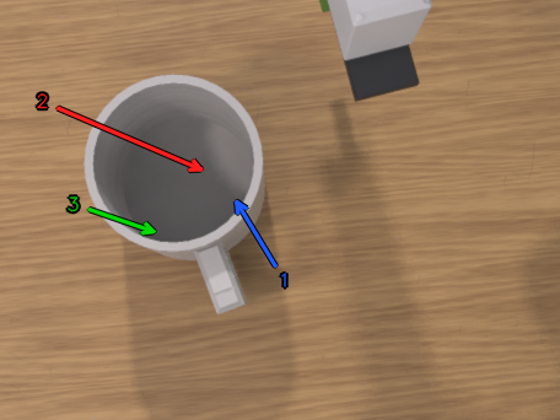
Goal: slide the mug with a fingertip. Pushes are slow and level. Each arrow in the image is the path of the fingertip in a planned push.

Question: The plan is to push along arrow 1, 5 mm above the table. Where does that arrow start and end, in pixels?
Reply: From (275, 265) to (236, 202)

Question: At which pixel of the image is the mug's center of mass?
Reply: (189, 189)

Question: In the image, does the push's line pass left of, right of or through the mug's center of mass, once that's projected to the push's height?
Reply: Right of it

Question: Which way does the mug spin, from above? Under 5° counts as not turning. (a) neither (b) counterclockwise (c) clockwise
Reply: b
